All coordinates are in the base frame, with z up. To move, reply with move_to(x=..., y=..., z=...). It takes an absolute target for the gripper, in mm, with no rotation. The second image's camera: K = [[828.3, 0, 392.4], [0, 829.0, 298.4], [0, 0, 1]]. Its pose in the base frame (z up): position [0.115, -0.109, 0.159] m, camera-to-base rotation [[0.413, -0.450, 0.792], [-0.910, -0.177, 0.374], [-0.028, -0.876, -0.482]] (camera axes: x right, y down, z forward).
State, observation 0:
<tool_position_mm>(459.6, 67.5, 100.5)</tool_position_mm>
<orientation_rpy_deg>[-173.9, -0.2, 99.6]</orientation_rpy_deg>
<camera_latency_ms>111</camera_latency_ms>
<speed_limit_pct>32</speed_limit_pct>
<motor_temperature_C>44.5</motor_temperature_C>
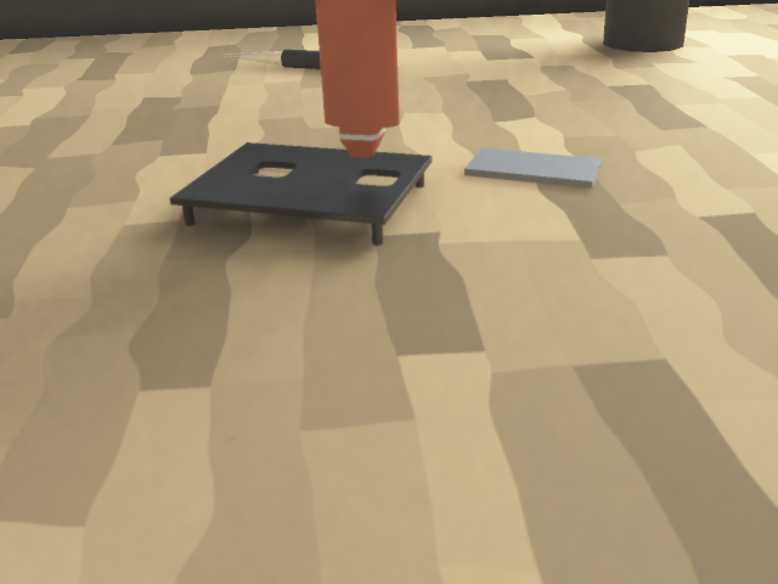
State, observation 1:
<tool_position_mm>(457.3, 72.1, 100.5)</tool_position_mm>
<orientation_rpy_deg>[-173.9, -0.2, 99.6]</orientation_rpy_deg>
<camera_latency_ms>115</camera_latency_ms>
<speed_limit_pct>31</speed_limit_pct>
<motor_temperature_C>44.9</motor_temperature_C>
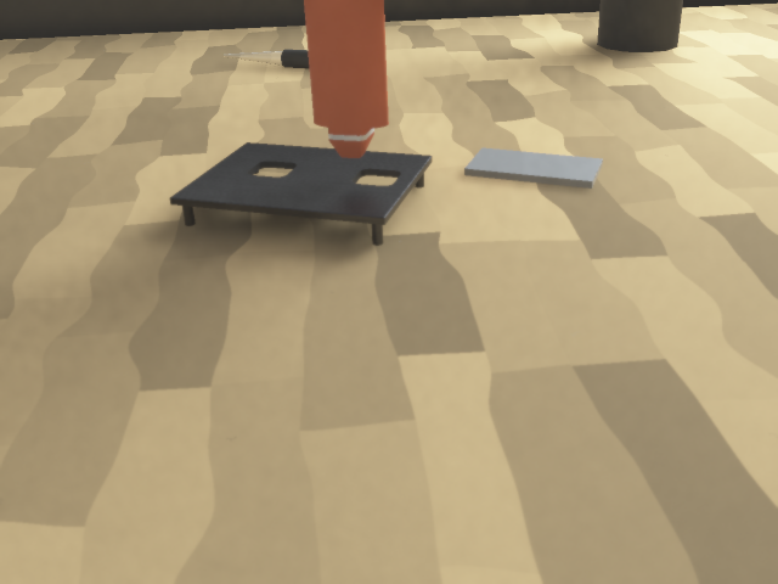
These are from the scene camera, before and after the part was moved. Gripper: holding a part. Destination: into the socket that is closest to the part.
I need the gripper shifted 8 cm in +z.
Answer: move_to(x=457.3, y=72.1, z=180.5)
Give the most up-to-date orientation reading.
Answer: [-173.9, -0.2, 99.6]
